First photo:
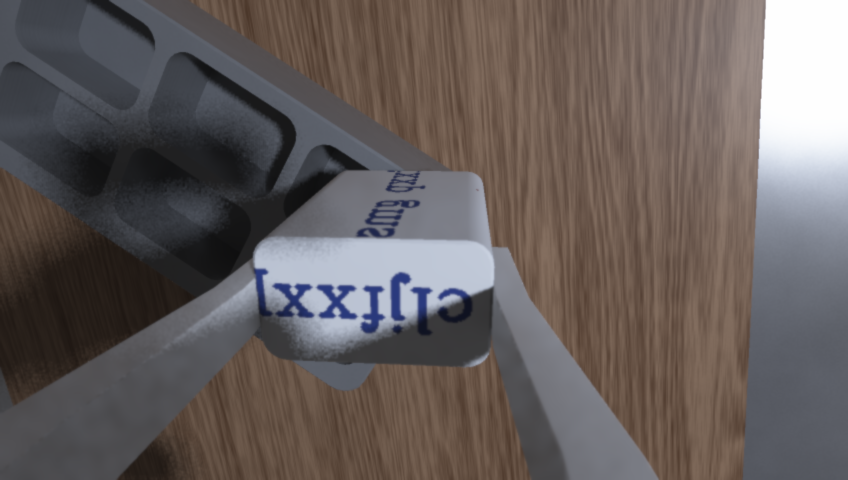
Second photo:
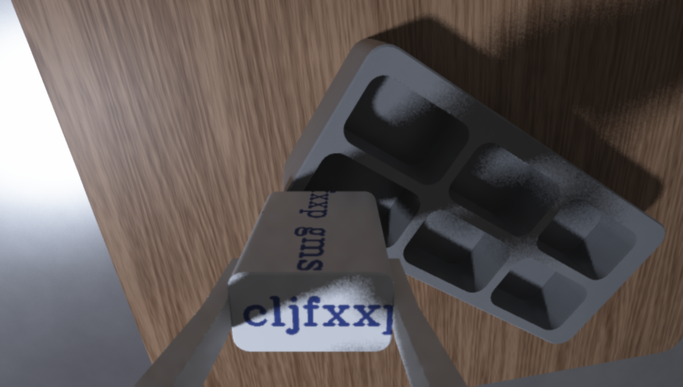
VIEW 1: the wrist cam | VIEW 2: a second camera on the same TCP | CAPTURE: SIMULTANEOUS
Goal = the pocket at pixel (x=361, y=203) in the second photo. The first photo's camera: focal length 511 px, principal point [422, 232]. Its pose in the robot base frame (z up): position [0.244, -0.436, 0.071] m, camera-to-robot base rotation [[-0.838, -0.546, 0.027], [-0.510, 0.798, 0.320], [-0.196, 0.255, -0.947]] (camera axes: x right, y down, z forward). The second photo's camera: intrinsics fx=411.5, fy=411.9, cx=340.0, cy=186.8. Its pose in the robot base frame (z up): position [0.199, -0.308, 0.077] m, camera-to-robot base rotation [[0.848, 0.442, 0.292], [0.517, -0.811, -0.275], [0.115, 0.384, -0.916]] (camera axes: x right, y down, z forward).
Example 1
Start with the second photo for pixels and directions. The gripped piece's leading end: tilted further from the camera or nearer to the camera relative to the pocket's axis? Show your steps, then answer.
Leading end at [321, 220]
50 mm back along its center line: [315, 275]
If it were straight, that would be at [331, 280]
The difference has a component of 9.0 px nearer to the camera
At about 2.23 px/mm, that's 9.0 / 2.23 = 4.0 mm
Its tail end leans asin(4.0 / 50) = 5° that way, so its leading end points further from the camera
=> Further
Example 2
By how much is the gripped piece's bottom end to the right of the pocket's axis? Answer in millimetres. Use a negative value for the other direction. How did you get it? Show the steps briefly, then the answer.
Leading end at [321, 220], pocket at [361, 203]
Gap along the axis ≈ 7.1 mm
Pushed straight in, it lands at [320, 213]
Its miss has a component of 41.8 px to the left
Scale that way ≈ 1.98 px/mm
Offset = 41.8 / 1.98 = 21.1 mm
=> -21.1
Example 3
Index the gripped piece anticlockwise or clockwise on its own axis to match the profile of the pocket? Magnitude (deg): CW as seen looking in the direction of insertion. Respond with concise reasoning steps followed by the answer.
Across its leading end, its midline runs from [269, 220] to [373, 220]
Matched to the pocket, that would run from [275, 194] to [365, 244]
So it's rolled about 31° anticlockwise
=> 31° clockwise
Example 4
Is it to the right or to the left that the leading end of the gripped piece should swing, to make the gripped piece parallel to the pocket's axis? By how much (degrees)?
6° left
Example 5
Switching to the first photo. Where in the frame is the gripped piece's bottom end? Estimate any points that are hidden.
[408, 212]
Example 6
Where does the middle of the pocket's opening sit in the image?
[359, 217]
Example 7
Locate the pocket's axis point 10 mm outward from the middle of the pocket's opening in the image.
[351, 224]
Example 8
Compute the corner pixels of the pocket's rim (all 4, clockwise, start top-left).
[317, 135], [448, 221], [400, 295], [276, 214]
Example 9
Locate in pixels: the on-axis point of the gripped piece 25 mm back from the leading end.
[399, 234]
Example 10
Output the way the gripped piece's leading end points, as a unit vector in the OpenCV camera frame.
[0.08, -0.31, 0.95]
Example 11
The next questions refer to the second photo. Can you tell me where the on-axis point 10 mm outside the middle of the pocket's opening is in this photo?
[364, 212]
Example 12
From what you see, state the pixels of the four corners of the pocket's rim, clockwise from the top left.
[330, 146], [426, 199], [388, 253], [293, 207]
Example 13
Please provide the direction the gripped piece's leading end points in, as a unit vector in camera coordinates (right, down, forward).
[0.00, -0.34, 0.94]
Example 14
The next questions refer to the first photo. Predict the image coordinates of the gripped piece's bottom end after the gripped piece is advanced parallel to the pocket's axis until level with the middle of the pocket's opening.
[412, 208]
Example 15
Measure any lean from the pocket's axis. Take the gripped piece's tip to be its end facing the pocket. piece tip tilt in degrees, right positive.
-7
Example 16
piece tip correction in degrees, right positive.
7
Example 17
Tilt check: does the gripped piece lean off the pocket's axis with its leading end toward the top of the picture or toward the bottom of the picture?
Up
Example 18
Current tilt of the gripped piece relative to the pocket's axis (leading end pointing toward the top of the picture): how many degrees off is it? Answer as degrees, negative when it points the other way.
3
